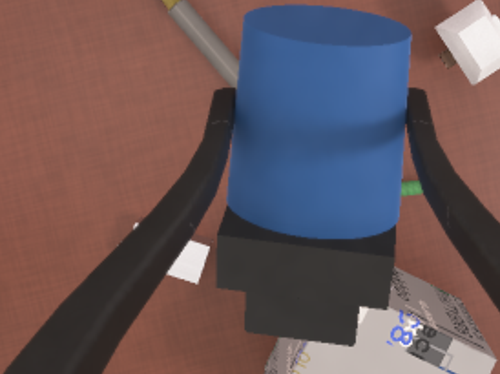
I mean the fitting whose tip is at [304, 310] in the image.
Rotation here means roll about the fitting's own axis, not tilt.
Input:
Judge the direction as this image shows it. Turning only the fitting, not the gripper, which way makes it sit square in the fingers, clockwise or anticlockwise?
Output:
Anticlockwise
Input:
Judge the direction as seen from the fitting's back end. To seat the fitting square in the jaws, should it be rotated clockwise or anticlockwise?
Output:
Anticlockwise
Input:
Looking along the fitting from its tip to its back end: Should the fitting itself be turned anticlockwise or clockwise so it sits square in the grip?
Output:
Clockwise
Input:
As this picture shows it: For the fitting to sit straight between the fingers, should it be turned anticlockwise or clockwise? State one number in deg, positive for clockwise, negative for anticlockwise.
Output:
-6
